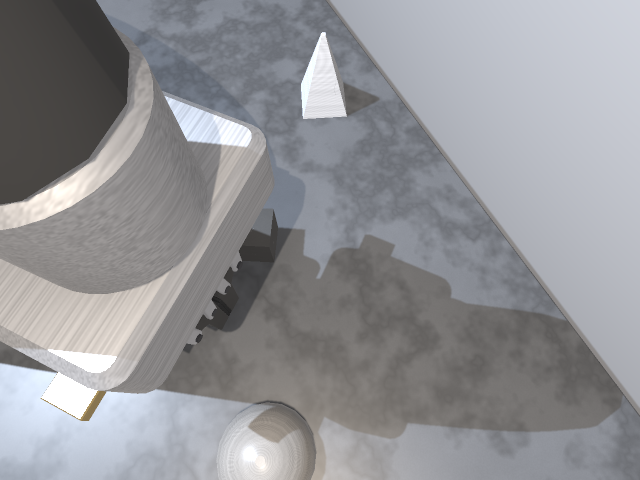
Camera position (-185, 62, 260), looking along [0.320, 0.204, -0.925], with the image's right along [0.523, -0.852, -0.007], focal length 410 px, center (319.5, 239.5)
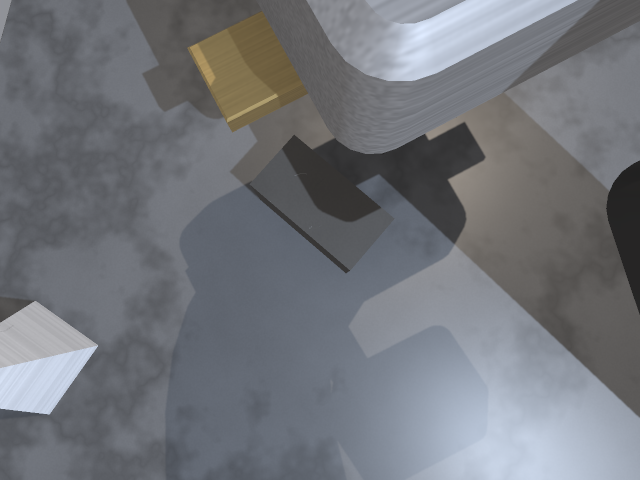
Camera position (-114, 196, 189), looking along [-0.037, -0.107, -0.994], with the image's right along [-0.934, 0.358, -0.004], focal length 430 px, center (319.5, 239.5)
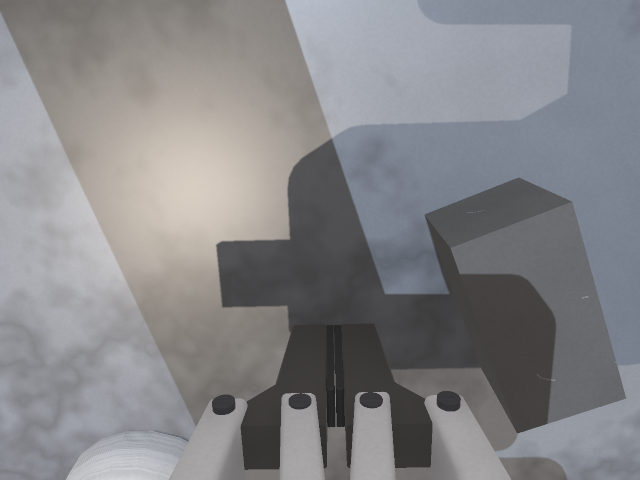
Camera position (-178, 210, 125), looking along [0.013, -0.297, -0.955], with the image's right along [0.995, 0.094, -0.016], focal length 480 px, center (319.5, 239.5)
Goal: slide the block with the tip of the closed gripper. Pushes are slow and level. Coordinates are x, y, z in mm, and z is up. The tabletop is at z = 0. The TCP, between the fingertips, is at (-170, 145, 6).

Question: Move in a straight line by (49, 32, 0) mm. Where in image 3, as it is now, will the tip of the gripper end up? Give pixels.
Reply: (537, 248)

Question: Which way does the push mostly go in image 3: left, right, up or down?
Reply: right

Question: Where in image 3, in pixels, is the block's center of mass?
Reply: (518, 299)

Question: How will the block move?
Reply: It slides, and turns clockwise by about 30° (seen from above).
